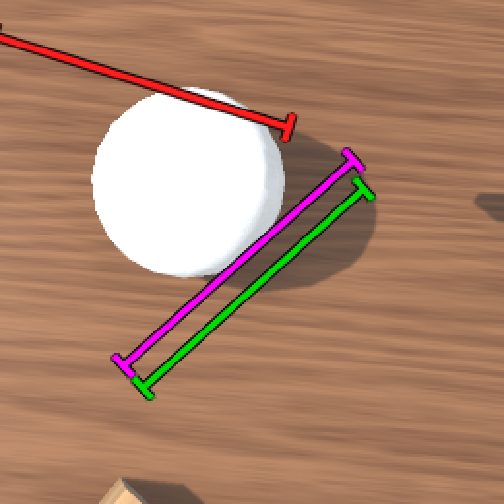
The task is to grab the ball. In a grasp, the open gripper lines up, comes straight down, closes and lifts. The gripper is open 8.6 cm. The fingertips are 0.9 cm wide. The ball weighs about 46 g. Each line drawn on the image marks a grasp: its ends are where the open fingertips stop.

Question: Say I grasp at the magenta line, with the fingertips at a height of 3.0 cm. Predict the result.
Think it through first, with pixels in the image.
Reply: Open fingertips: (123, 365) and (353, 160)
Way in: clear.
The fingers overlap it by 1.2 cm from their tips.
They meet a corner or a slope.
That's too steep for friction to hold.
Answer: It slips out as the fingers close.
